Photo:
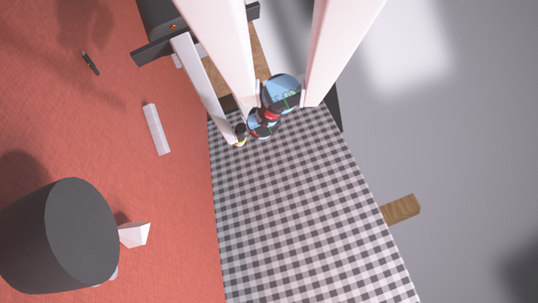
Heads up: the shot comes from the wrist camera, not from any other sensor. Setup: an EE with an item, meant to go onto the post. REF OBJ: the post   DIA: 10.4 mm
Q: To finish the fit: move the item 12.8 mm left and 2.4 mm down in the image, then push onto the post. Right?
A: Yes. It's already straight, so go ahead.
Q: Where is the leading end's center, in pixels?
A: [260, 124]
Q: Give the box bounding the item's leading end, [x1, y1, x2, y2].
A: [245, 110, 275, 139]
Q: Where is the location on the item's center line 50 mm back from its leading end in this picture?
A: [269, 112]
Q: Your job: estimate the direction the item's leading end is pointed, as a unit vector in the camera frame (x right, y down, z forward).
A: [-0.12, 0.05, 0.99]
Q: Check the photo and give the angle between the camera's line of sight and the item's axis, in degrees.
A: 9°
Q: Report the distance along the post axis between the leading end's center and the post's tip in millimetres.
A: Hard to tell when looking along the axis: probably 0 to 17 mm. A look from the side would settle it.
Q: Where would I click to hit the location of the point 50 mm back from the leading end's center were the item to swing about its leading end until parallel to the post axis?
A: [269, 112]
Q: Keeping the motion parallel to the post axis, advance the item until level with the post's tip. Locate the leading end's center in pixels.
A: [259, 126]
